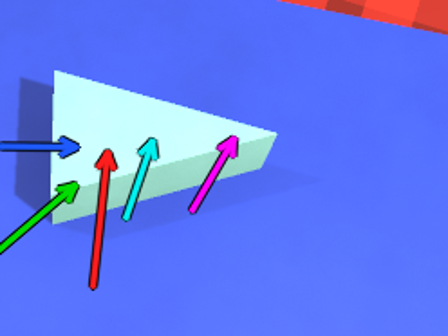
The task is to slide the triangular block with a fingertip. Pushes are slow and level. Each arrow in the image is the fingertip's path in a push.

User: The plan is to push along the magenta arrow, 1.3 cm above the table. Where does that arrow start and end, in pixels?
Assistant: From [192, 210] to [233, 139]

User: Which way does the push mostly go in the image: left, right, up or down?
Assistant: up

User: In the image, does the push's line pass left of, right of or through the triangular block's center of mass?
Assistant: Right of it

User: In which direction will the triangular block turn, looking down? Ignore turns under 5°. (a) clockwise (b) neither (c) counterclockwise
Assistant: c
